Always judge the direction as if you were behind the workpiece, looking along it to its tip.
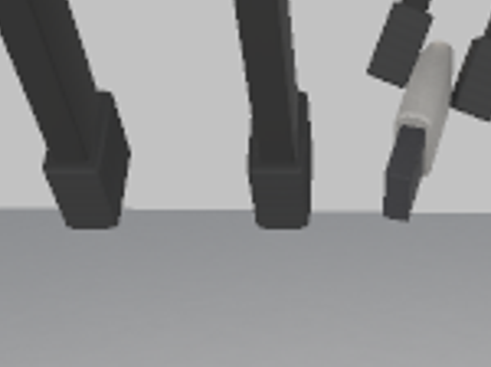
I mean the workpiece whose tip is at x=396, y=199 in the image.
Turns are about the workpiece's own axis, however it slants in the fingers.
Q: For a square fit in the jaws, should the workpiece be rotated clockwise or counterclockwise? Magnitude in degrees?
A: 15 deg counterclockwise

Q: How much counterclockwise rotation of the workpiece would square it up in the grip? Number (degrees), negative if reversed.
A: +15
